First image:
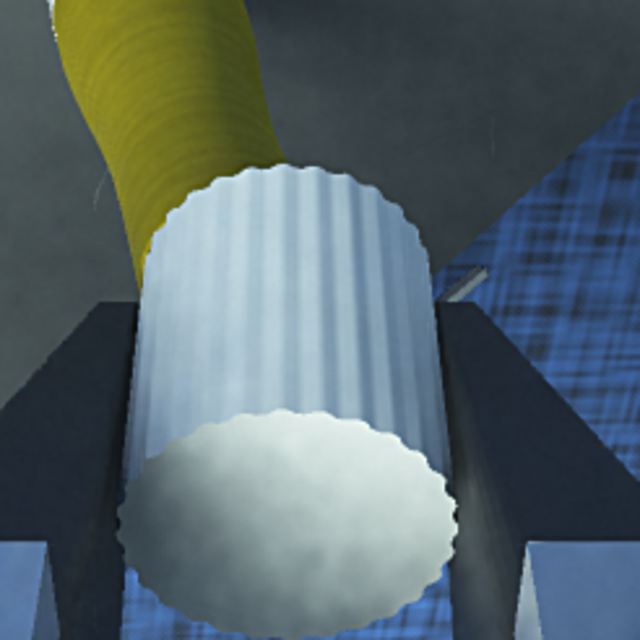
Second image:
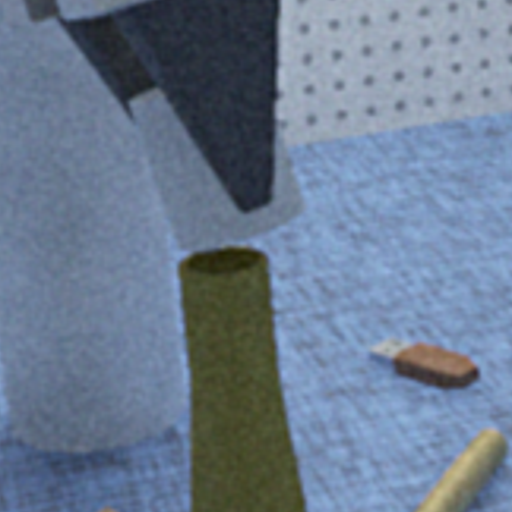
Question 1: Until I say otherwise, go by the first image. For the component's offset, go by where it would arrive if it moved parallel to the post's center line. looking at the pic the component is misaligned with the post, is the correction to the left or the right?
to the left
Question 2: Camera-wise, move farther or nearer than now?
Farther
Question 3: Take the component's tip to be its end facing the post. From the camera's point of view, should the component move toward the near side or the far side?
Toward the far side.
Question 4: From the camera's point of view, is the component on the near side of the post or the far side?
The near side.
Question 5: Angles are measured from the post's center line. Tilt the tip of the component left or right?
Left
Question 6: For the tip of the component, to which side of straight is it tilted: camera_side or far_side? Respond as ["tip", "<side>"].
["tip", "camera_side"]
